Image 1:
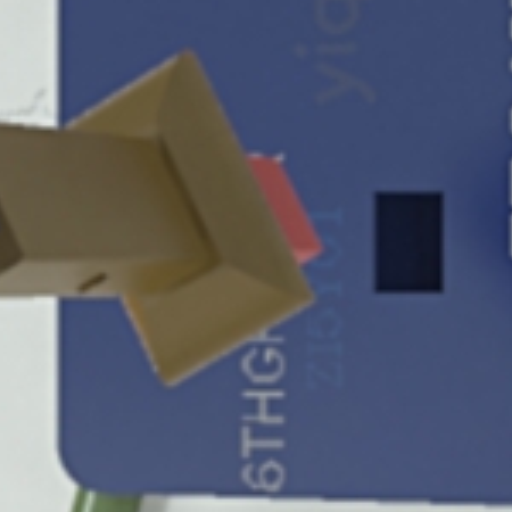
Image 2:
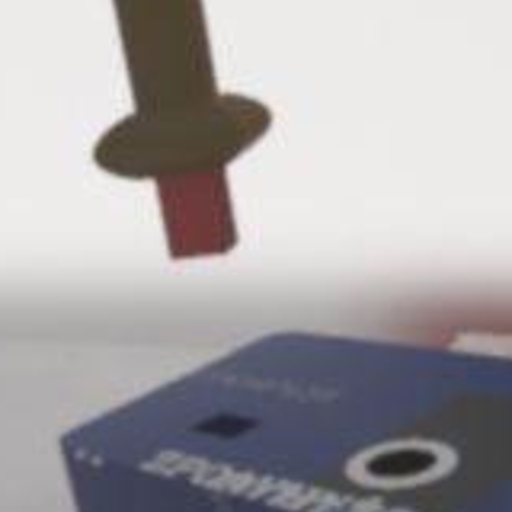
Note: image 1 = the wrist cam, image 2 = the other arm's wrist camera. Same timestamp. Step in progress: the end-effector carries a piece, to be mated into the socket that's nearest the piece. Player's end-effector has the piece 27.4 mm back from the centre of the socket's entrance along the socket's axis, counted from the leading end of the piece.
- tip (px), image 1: (272, 222)
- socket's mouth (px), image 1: (408, 242)
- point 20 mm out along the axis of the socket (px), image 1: (321, 239)
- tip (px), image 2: (205, 252)
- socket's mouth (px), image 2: (225, 425)
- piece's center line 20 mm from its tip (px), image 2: (178, 113)
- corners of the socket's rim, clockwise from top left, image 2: (187, 429), (220, 412), (264, 421), (231, 439)
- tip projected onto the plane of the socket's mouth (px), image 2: (237, 424)
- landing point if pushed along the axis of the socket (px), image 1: (397, 228)
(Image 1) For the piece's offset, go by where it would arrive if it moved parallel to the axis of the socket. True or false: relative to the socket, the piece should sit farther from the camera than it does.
False
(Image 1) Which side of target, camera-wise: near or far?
Far.
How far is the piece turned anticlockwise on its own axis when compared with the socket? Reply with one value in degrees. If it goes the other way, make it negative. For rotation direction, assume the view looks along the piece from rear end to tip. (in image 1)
28
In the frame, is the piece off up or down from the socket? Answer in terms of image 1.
up
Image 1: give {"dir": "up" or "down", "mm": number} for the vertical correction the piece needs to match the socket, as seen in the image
{"dir": "down", "mm": 1}
